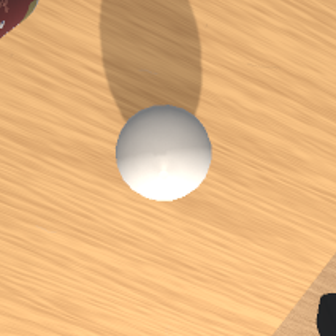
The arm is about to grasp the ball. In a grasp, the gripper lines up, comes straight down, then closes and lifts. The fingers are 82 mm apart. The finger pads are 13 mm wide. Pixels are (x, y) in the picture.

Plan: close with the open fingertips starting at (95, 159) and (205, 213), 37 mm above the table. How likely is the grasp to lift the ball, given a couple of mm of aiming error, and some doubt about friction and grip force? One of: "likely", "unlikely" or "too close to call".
too close to call
